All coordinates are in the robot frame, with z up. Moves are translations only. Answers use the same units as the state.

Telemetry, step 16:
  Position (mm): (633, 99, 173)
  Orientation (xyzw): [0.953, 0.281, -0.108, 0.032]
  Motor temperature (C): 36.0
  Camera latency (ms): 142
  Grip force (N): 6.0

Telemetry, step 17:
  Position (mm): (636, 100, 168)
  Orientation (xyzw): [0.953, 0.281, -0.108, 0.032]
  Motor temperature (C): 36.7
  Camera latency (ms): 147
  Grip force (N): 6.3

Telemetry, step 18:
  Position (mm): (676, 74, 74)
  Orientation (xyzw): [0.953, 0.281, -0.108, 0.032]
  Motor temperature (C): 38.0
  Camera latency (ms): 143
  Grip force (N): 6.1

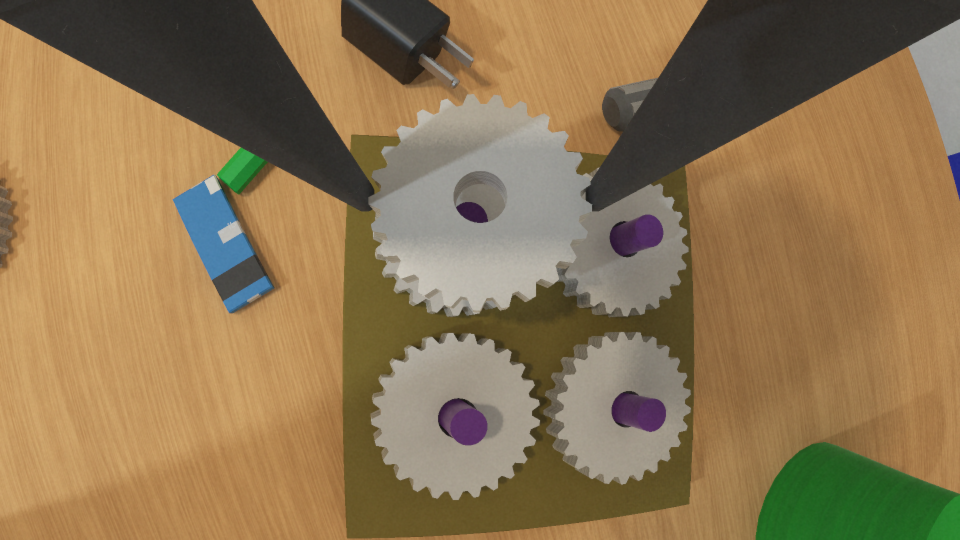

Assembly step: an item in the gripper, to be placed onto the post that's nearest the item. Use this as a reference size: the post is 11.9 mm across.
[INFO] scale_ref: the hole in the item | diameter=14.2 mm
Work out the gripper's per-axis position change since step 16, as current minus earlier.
(43, -25, -99)
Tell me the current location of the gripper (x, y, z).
(676, 74, 74)
